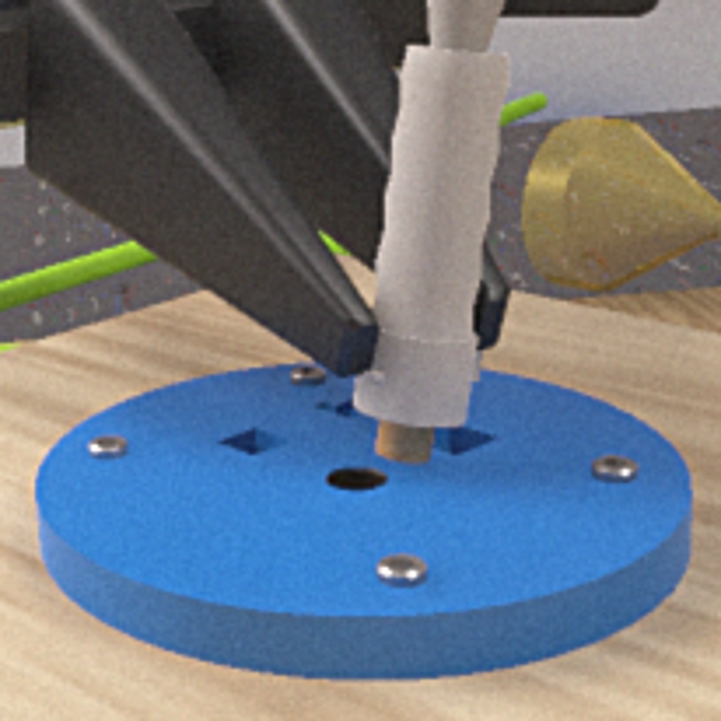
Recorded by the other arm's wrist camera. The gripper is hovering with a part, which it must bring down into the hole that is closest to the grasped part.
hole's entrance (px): [356, 478]
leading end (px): [402, 455]
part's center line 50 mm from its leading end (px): [463, 13]
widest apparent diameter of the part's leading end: 56 px
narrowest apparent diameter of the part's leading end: 15 px
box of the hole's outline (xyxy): [328, 467, 385, 490]
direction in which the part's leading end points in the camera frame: [-0.09, 0.98, 0.16]
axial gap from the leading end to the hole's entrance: 1.9 mm
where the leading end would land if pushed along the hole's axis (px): [403, 471]

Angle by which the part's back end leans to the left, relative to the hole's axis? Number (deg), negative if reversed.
-9.3

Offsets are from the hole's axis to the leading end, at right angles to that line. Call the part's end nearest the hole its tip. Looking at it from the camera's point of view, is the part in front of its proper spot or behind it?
behind

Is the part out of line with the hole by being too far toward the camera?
No

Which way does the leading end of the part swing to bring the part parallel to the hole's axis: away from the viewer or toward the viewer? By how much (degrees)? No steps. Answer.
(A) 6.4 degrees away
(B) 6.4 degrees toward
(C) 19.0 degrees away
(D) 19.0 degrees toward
A

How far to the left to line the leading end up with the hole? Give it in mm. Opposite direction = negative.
5.2

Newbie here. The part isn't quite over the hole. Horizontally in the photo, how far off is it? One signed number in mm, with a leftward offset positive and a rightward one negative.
-5.2 mm
